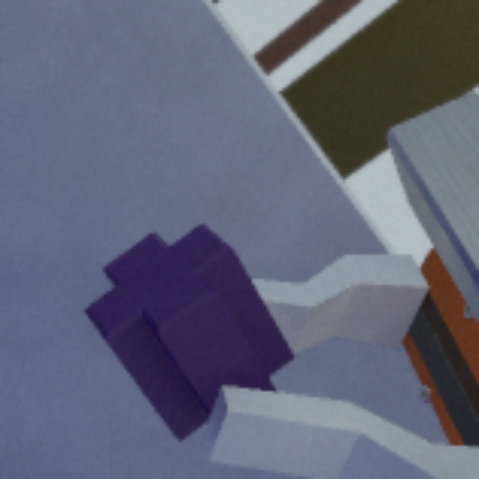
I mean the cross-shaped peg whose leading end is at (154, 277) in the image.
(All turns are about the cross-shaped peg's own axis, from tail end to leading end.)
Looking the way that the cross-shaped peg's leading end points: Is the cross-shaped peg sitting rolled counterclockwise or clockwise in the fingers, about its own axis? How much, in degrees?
clockwise, 18°
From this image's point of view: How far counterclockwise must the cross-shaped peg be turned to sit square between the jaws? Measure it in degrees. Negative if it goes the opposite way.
-18
